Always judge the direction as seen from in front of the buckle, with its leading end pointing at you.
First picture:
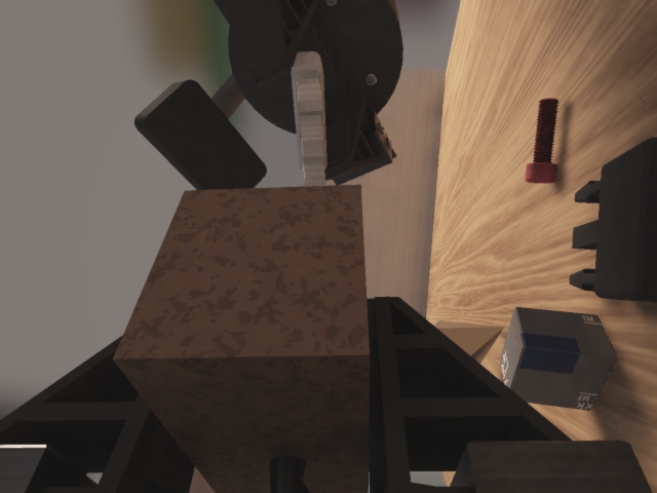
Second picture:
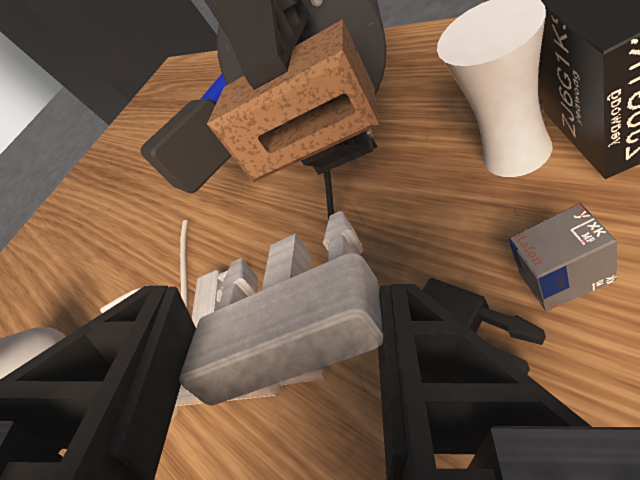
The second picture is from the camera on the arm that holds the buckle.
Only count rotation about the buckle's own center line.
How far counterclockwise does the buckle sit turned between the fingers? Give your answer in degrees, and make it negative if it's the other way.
-28

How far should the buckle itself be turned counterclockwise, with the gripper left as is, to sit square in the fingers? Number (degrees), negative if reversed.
+28
